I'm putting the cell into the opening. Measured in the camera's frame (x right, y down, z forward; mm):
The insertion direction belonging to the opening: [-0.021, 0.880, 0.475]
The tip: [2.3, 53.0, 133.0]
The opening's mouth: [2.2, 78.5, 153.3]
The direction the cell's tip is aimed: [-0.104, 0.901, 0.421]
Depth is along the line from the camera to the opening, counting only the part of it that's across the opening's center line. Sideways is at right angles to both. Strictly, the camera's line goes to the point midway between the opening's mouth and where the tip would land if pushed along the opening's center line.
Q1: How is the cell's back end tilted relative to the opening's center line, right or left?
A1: right
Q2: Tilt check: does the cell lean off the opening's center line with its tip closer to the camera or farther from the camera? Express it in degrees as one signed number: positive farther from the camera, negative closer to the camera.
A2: -4
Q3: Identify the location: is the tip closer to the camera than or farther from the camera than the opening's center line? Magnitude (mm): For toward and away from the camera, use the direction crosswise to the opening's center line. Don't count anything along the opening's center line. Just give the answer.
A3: closer, 6 mm
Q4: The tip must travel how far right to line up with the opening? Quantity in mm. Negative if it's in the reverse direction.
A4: 0
